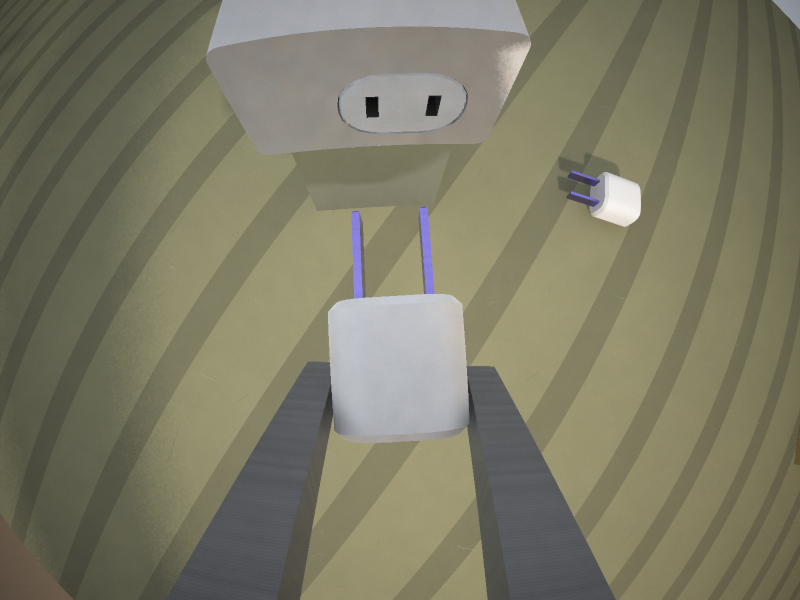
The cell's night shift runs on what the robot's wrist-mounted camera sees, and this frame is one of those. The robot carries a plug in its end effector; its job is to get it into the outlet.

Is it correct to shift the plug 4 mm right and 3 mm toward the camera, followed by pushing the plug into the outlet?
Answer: Not yet. Turn the plug 3.1° clockwise, as seen from its rear end. Then make that move, and slide it straight in.
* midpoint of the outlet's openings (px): [402, 106]
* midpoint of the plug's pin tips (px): [389, 213]
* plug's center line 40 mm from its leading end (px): [402, 425]
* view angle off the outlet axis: 53.7°
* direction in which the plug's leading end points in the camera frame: [-0.06, -0.99, 0.14]
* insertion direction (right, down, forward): [-0.07, -0.99, 0.14]
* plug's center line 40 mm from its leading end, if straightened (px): [404, 425]
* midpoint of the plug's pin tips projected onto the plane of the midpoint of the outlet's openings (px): [383, 116]
